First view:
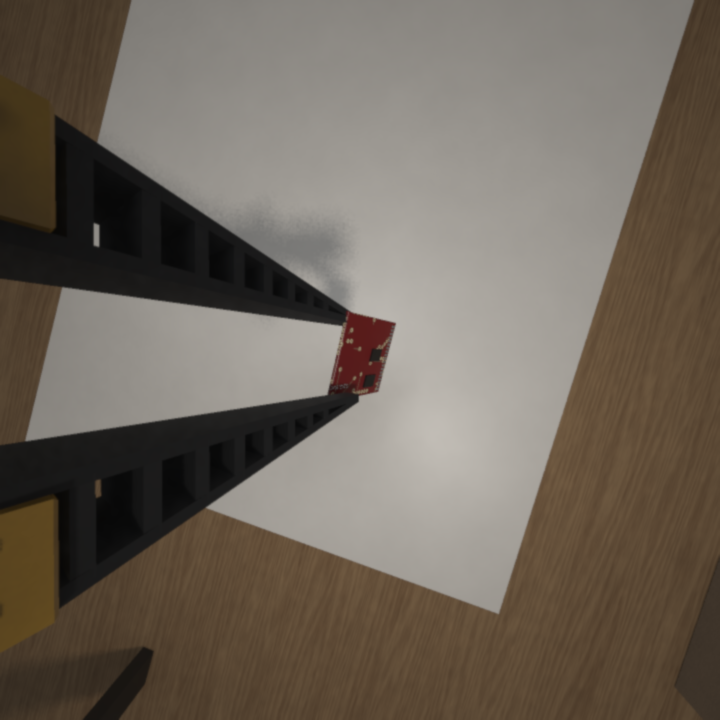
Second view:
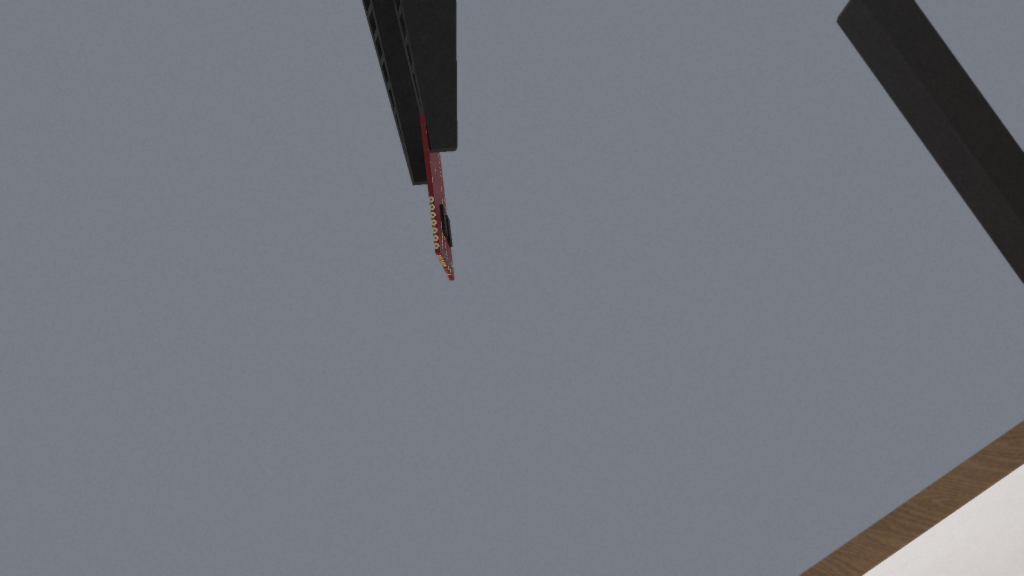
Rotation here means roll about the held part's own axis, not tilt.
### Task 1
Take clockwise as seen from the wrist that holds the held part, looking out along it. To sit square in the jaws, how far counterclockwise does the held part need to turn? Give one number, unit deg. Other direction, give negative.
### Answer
16
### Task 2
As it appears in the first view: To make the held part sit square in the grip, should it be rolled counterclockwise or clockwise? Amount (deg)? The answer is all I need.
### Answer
16° counterclockwise
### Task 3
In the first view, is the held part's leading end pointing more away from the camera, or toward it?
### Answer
Away
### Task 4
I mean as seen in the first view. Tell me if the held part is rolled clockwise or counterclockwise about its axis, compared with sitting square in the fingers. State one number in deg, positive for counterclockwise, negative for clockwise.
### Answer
-16
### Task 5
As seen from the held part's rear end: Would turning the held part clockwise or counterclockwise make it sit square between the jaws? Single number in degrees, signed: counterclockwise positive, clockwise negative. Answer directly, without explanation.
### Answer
16
